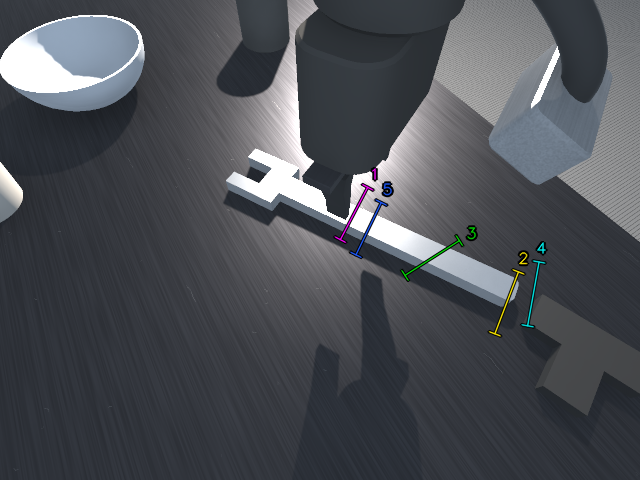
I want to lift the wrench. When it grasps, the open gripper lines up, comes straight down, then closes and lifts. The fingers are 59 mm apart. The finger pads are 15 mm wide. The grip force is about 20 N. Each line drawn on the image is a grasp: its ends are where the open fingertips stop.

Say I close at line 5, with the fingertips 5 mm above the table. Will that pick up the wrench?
Yes
